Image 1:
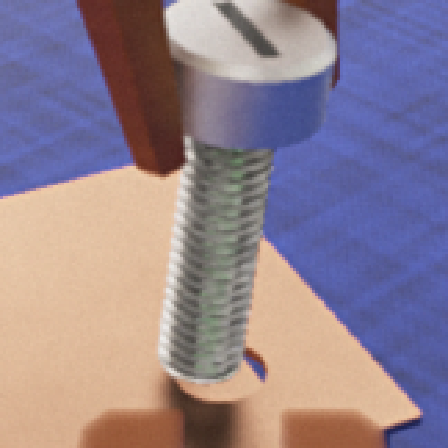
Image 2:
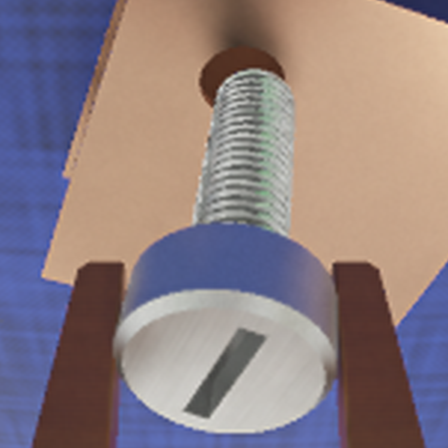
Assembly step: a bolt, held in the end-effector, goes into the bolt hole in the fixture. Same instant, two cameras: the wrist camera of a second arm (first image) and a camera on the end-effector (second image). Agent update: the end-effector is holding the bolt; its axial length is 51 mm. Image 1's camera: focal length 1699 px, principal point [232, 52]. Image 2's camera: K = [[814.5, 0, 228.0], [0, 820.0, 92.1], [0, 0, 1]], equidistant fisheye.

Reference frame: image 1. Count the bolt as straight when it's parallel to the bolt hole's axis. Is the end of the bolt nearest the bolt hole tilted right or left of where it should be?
left
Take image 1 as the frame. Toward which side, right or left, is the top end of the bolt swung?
right
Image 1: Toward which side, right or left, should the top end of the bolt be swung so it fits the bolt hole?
left
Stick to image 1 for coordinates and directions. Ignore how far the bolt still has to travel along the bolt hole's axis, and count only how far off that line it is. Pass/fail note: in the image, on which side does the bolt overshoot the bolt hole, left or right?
Left
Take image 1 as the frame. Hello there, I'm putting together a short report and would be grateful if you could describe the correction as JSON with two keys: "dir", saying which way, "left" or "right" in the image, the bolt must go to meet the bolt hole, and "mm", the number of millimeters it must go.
{"dir": "right", "mm": 3}
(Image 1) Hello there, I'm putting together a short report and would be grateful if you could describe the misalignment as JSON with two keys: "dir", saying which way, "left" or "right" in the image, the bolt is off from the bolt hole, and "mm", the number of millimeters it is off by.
{"dir": "left", "mm": 3}
